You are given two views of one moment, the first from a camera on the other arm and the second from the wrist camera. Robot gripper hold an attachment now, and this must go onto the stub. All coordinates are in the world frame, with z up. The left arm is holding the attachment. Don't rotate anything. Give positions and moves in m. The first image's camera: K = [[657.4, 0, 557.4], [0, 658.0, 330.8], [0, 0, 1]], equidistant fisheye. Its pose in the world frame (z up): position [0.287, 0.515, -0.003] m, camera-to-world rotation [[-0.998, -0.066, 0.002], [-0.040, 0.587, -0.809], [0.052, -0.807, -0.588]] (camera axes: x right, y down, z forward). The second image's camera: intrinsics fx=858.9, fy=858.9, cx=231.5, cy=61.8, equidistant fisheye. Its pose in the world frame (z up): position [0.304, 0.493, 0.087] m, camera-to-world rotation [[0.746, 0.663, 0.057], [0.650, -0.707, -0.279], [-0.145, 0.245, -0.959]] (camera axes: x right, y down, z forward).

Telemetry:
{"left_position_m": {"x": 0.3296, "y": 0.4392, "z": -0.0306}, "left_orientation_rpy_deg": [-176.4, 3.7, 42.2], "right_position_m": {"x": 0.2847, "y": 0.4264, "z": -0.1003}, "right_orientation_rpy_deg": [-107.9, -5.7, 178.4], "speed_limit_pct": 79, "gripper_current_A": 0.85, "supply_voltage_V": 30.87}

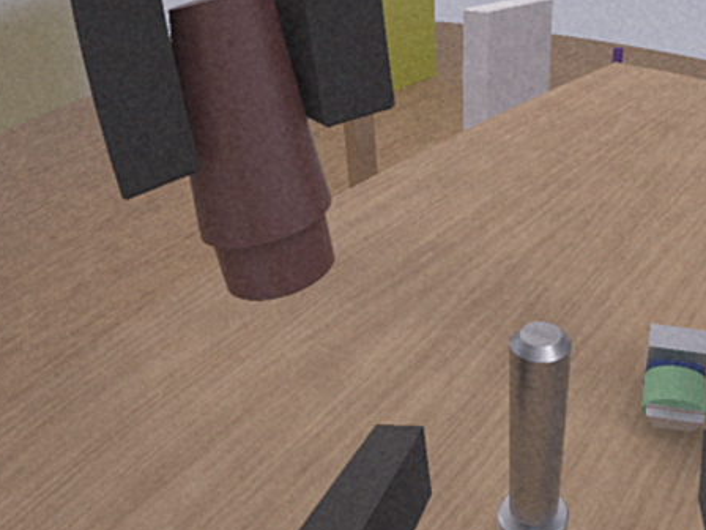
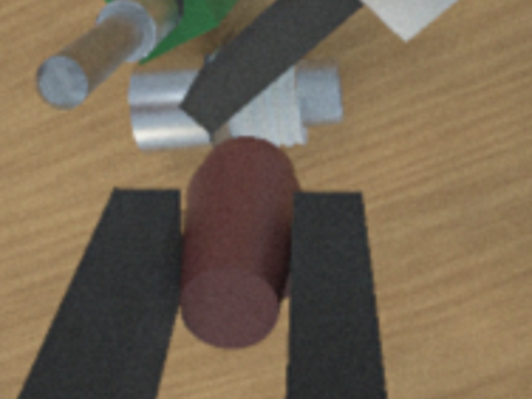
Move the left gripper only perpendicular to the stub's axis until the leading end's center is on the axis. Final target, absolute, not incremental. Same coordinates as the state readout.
{"x": 0.2917, "y": 0.4170, "z": -0.0306}
